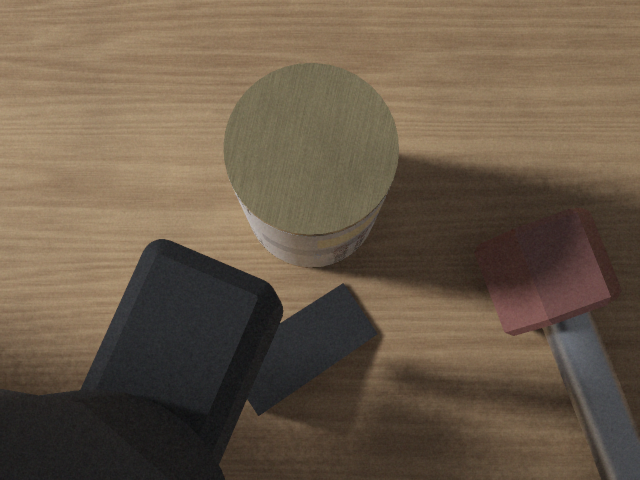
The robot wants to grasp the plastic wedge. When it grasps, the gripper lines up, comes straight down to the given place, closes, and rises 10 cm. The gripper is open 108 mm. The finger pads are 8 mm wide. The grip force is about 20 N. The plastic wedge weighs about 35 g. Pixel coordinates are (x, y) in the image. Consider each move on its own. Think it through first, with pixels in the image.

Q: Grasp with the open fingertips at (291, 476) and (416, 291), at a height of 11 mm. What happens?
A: Way in: clear.
Between the pads: nothing. They close 6 mm to the side of it.
Answer: The fingers miss it, and close on air.

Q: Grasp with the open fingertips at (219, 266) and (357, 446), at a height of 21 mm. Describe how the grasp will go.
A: Way in: clear.
The fingers overlap it by 3 mm from their tips.
Width at the pads: 30 mm
Once gripped, the pads press on it about 5° from head-on.
Weight: about 35 g
Center of mass: (286, 357), 1 mm horizontally from the middle of where it's gripped
The pads can hold that.
Answer: It's held firmly, and lifts cleanly.
